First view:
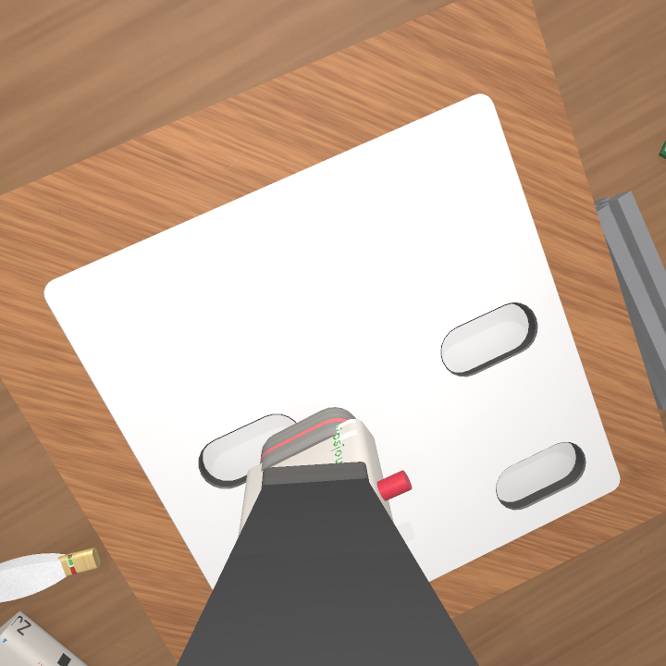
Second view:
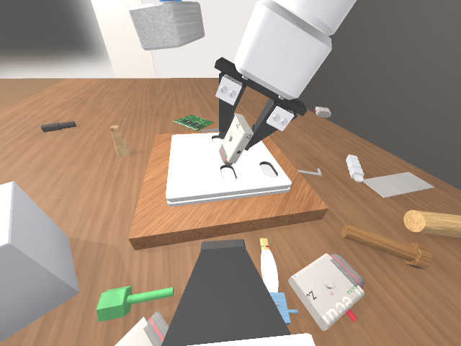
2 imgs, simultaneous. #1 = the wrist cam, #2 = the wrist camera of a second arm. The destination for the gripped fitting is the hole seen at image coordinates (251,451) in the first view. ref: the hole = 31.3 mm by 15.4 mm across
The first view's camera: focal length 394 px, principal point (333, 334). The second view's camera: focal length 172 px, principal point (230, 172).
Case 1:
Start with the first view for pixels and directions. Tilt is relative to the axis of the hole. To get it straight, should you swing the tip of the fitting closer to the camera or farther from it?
farther

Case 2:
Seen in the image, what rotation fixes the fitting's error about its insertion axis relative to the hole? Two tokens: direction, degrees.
clockwise 8

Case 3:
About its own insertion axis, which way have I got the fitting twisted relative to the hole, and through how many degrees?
Counterclockwise, through 8 degrees.

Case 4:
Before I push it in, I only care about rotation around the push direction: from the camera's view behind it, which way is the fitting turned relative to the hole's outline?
Counterclockwise

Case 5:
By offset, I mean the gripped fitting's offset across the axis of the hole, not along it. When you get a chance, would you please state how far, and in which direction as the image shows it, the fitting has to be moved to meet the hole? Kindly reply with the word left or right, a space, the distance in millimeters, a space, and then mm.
left 16.2 mm

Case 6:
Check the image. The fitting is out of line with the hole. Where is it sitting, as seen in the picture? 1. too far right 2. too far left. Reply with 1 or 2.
1

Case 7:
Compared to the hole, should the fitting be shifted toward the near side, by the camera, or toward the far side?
Toward the far side, 9.1 mm.

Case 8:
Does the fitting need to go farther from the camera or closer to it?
Farther from the camera, by 9.1 mm.

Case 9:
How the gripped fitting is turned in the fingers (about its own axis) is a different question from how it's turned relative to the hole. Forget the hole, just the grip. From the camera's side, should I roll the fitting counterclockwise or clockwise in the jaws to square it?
clockwise

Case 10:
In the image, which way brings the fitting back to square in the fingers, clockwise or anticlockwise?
clockwise

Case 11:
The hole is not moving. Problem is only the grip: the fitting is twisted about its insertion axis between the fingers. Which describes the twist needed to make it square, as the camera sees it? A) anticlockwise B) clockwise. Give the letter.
B
